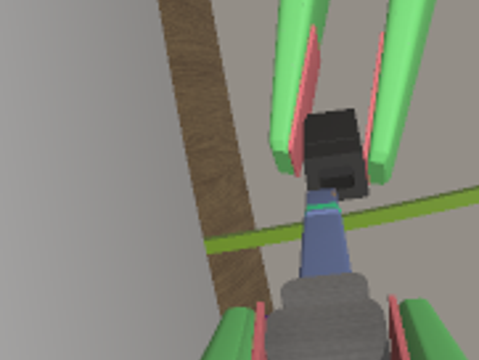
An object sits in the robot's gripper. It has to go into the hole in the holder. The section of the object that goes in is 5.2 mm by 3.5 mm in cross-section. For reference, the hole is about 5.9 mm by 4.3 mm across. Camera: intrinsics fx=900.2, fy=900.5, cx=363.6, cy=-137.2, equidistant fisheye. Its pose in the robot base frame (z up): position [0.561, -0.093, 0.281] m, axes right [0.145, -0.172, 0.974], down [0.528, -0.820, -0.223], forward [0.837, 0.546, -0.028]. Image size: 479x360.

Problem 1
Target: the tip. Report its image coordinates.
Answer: (321, 198)

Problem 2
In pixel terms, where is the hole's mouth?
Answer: (336, 178)

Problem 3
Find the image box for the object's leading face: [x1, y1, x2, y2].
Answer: [305, 187, 338, 209]

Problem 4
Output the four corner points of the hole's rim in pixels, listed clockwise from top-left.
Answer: (317, 169), (352, 164), (355, 187), (320, 192)

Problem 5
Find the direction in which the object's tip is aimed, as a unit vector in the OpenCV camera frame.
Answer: [-0.06, -0.03, 1.00]

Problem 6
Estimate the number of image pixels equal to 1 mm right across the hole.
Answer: 5.9

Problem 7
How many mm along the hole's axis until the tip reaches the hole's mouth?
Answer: 3 mm

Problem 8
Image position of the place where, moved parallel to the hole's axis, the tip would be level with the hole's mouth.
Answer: (321, 191)

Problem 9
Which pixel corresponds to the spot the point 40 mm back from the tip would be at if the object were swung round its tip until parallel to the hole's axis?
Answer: (331, 324)

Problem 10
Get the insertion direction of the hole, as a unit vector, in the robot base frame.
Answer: [0.80, 0.60, -0.09]

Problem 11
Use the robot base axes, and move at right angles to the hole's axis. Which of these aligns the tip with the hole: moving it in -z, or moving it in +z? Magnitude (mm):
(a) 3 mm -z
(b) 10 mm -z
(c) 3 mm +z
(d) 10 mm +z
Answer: c

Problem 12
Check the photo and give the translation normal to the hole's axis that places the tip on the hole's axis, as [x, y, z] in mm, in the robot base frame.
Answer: [-0.9, 1.6, 3.0]

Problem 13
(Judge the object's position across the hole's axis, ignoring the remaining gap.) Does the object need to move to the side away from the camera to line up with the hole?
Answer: No

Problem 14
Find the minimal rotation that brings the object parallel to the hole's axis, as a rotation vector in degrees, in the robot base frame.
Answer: [0, 0, 1]

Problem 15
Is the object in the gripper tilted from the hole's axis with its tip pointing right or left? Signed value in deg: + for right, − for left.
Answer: 1

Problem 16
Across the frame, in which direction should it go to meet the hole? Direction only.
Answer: right

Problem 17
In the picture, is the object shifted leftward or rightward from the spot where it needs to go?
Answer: It's shifted leftward.

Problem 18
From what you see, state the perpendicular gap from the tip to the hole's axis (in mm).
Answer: 4 mm
